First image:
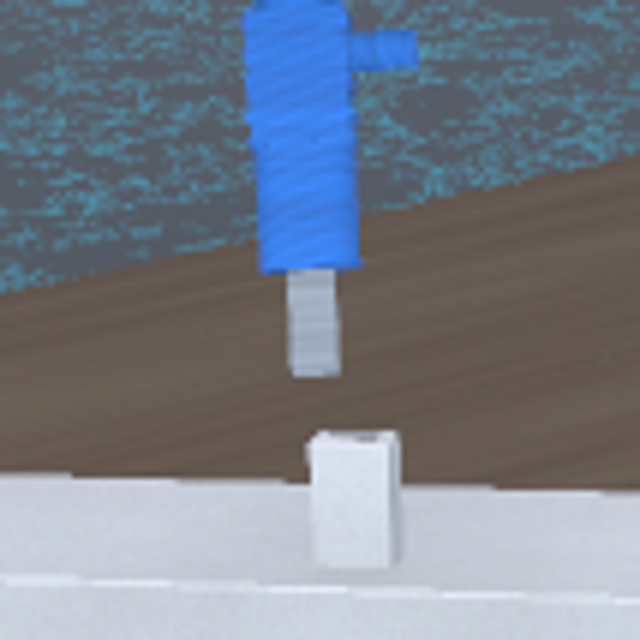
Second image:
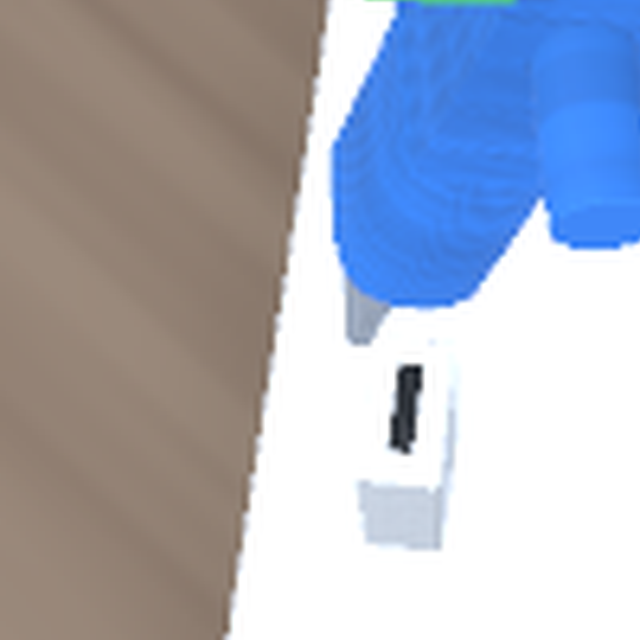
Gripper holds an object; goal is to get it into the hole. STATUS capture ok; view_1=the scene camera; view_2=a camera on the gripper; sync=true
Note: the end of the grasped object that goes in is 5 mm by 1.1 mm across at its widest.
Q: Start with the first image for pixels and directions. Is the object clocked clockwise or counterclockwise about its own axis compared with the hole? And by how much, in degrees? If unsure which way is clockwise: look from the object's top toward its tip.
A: Counterclockwise, 12°

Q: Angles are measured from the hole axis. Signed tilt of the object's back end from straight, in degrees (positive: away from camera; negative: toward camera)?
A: +17°

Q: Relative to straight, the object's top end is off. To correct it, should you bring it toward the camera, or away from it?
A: toward

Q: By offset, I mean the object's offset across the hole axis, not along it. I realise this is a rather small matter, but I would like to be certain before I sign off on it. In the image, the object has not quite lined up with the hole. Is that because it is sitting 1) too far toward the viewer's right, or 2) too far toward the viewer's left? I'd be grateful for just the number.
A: 2

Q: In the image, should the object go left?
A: No

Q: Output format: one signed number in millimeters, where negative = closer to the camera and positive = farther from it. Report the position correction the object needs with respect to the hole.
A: 2.0

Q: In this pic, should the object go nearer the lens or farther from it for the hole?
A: Farther

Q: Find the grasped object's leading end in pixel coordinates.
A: [316, 375]

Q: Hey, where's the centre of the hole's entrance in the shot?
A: [353, 436]

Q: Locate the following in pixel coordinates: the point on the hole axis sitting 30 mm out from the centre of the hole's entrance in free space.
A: [339, 160]

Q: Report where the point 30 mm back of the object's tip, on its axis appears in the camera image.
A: [301, 93]

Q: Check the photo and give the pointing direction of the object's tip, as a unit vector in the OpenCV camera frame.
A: [0.05, 1.00, -0.06]

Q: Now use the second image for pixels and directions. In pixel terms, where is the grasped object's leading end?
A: [354, 305]

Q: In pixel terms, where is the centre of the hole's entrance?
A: [405, 408]

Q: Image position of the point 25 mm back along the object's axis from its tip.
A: [496, 60]

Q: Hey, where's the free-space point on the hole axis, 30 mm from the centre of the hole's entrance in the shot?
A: [385, 168]

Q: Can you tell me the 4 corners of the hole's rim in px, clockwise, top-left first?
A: [398, 362], [424, 365], [412, 454], [386, 451]

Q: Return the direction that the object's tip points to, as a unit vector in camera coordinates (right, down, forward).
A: [-0.31, 0.38, 0.87]

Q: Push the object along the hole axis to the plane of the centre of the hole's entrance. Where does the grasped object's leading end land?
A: [361, 354]

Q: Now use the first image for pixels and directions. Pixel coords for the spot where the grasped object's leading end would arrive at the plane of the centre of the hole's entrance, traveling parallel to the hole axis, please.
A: [319, 442]

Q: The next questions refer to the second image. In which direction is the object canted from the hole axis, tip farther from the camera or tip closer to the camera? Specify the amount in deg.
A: Closer, 1°

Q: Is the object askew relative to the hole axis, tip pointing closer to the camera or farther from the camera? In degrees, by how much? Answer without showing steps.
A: Closer, 1°
